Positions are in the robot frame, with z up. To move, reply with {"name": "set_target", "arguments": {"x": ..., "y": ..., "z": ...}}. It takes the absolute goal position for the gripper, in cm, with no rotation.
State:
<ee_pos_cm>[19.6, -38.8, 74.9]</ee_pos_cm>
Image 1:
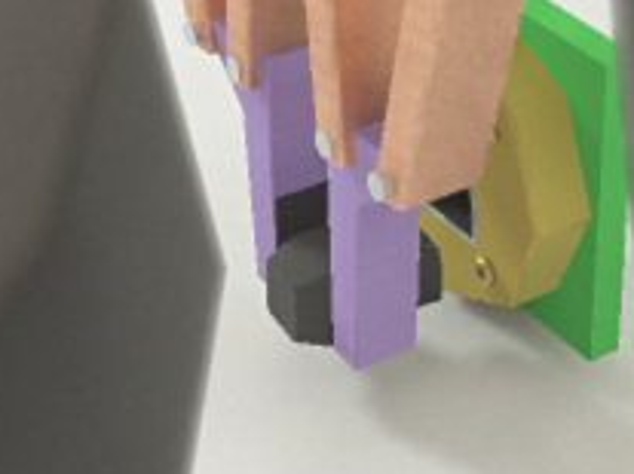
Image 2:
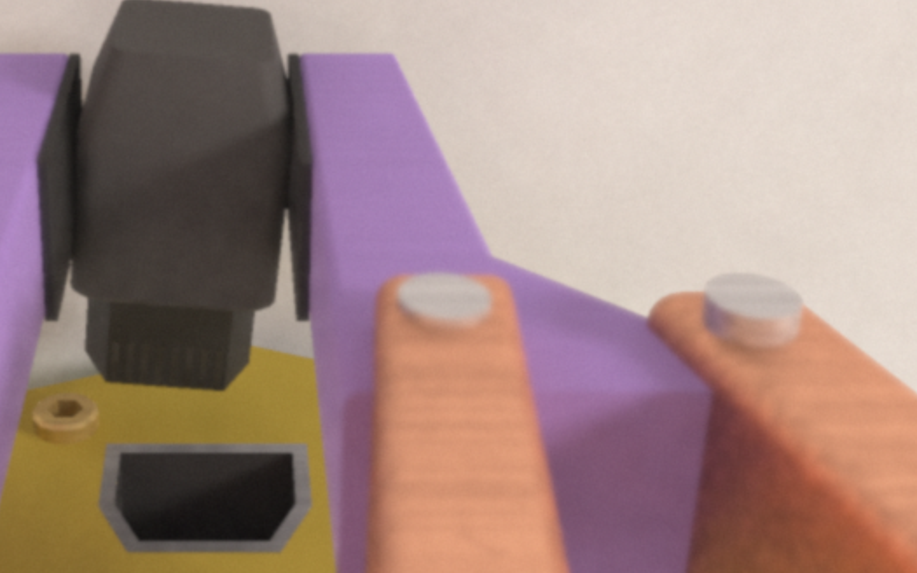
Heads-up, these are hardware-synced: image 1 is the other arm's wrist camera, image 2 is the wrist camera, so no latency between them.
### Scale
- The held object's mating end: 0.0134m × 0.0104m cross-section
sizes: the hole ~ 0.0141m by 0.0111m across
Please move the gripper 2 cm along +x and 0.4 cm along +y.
{"name": "set_target", "arguments": {"x": 21.6, "y": -38.4, "z": 74.9}}
